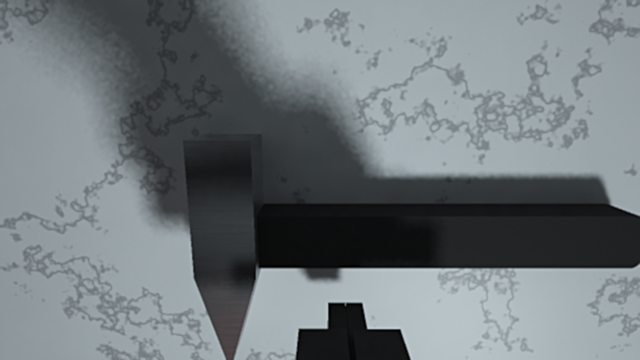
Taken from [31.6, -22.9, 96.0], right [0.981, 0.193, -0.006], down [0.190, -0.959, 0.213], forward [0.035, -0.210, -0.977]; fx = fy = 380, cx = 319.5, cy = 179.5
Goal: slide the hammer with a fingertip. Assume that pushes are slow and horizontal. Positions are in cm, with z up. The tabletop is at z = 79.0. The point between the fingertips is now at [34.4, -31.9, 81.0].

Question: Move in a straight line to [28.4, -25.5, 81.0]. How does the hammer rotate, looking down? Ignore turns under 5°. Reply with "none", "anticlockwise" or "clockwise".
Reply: anticlockwise

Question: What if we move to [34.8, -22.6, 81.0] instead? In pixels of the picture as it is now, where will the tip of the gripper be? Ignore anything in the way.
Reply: [406, 106]

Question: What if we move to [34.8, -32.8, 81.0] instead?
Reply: [349, 336]

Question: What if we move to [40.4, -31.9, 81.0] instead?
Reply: [478, 340]
